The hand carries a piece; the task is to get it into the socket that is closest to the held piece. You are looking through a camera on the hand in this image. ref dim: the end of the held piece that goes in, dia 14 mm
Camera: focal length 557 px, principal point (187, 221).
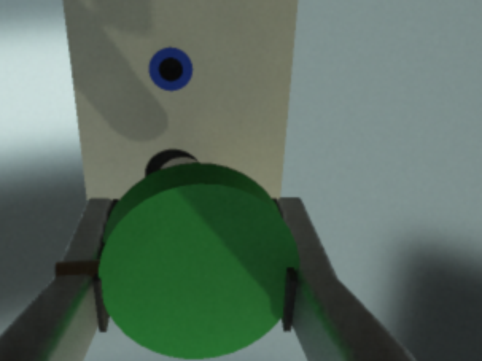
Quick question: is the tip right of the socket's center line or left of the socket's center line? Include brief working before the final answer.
Tip at (182, 182), socket at (173, 175)
Gap along the axis ≈ 10.5 mm
Pushed straight in, it lands at (183, 164)
Its miss has a component of 9.0 px right
Scale that way ≈ 3.59 px/mm
Offset = 9.0 / 3.59 = 2.5 mm
Final answer: Right

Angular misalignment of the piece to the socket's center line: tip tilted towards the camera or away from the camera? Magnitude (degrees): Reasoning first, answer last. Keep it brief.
If it were straight, the piece would be seen about 28° from end-on
It's seen about 21° from end-on
Its rear end leans 28 - 21 = 7° towards the camera, so its tip points away from the camera
Final answer: 7° away

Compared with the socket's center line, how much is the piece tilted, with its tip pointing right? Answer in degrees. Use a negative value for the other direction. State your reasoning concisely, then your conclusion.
Tip at (182, 182)
30 mm back along its center line: (191, 232)
If it were straight, that would be at (180, 248)
The difference has a component of 10.5 px right
At about 4.68 px/mm, that's 10.5 / 4.68 = 2.2 mm
Its rear end leans asin(2.2 / 30) = 4° that way, so its tip points left
Final answer: -4

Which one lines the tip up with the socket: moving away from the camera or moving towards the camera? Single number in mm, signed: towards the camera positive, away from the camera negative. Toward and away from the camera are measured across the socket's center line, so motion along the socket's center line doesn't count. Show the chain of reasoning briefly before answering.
Tip at (182, 182), socket at (173, 175)
Gap along the axis ≈ 10.5 mm
Pushed straight in, it lands at (183, 164)
Its miss has a component of 11.6 px towards the camera
Scale that way ≈ 3.22 px/mm
Offset = 11.6 / 3.22 = 3.6 mm
Final answer: -3.6

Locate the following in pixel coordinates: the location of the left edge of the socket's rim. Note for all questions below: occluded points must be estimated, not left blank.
(145, 174)

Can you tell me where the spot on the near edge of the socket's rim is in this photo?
(174, 149)

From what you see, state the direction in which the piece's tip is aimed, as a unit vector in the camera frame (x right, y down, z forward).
[-0.07, -0.42, 0.91]

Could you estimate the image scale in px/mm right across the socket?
3.6
